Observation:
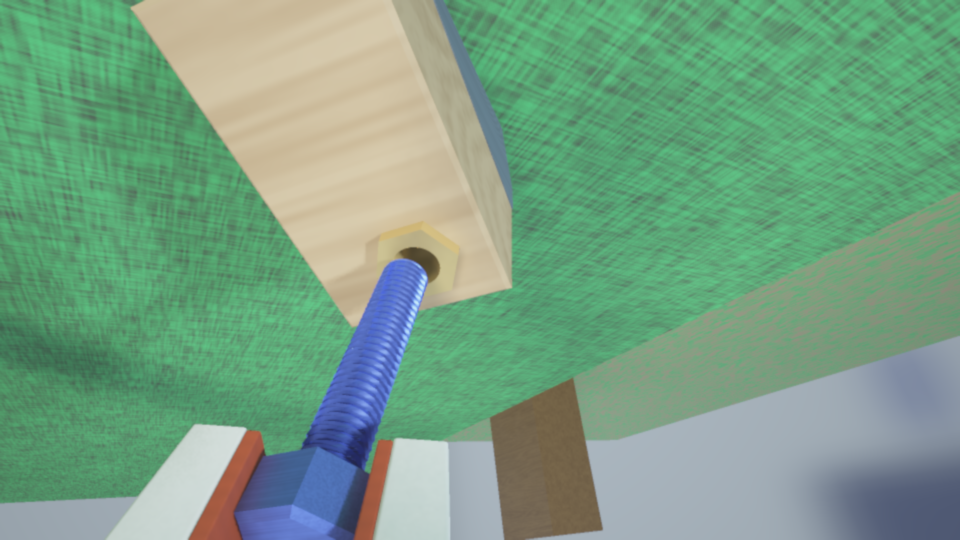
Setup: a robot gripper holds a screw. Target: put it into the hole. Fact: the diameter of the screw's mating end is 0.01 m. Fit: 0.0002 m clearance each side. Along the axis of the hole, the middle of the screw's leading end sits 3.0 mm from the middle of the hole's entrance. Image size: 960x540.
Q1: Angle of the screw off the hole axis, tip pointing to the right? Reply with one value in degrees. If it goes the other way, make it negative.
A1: 4.8
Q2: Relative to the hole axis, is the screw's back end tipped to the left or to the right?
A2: Left
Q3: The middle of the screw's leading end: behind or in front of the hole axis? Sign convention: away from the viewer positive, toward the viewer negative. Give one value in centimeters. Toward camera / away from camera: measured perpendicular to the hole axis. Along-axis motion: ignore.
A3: 0.1
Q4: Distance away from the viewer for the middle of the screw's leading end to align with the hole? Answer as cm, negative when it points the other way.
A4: -0.1
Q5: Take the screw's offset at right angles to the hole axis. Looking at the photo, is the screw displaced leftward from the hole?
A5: Yes
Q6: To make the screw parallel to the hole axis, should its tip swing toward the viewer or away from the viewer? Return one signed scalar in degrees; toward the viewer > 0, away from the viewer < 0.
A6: 0.7
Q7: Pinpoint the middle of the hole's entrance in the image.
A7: (416,266)
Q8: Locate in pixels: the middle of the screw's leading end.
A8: (405,276)
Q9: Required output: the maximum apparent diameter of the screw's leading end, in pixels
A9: 45 px
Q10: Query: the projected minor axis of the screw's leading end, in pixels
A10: 34 px
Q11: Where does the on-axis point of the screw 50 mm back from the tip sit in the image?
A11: (319,490)
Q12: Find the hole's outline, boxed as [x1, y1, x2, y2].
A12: [392, 247, 440, 285]
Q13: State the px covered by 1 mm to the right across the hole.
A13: 4.6
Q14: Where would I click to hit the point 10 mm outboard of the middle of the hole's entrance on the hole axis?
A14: (409,296)
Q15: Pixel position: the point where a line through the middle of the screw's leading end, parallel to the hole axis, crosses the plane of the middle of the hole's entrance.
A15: (407,268)
